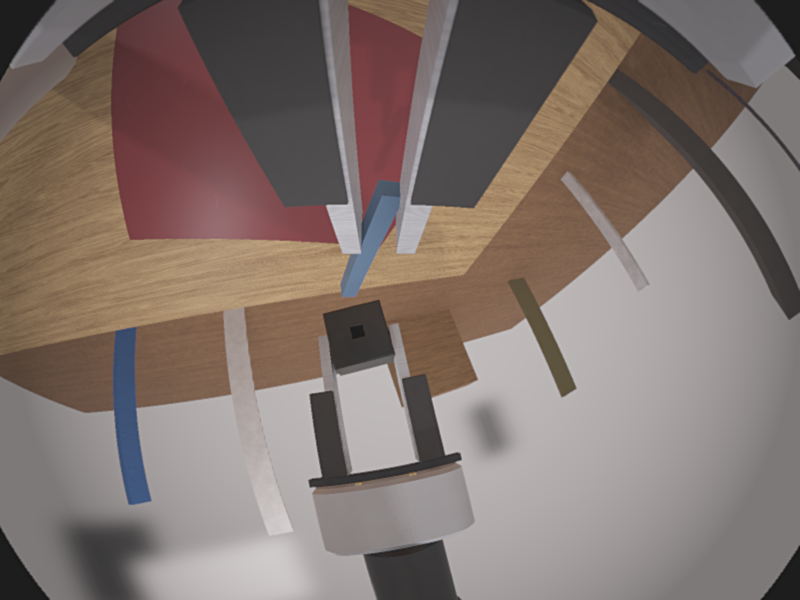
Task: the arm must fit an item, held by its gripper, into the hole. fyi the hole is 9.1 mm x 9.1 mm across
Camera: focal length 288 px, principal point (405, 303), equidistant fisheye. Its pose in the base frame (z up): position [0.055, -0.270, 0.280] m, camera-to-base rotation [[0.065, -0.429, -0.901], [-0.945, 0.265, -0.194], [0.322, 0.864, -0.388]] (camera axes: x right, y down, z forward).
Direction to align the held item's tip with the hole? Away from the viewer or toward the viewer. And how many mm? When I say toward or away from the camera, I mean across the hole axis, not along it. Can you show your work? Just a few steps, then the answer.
Leading end at (347, 290), hole at (357, 331)
Gap along the axis ≈ 49.0 mm
Pushed straight in, it lands at (354, 318)
Its miss has a component of 12.8 px away from the viewer
Scale that way ≈ 1.34 px/mm
Offset = 12.8 / 1.34 = 9.6 mm
So: toward, 9.6 mm
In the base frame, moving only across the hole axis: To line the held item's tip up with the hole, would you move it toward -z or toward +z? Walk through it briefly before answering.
Move to the right ≈ -0.3 mm, along [0.00, -1.00, 0.03]
Move away from the viewer ≈ -9.6 mm, along [0.07, -0.03, -1.00]
z: -0.3 × 0.03 + -9.6 × -1.0 = 9.6 mm
So: +z
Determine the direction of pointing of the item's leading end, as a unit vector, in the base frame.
[-0.96, 0.28, -0.08]
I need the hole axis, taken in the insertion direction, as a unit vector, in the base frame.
[-1.00, 0.00, -0.07]
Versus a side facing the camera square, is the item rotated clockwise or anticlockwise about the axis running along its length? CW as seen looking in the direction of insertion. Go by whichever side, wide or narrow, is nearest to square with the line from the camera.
anticlockwise
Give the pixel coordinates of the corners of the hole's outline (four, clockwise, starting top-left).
(349, 327), (362, 323), (365, 335), (352, 339)
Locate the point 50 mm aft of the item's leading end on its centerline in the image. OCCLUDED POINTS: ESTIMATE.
(370, 235)
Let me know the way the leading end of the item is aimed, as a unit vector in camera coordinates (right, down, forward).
[-0.35, 0.41, 0.84]
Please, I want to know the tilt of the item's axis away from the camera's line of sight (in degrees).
29 degrees
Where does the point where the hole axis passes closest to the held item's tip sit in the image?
(351, 306)
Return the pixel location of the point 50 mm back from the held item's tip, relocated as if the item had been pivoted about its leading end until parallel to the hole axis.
(336, 239)
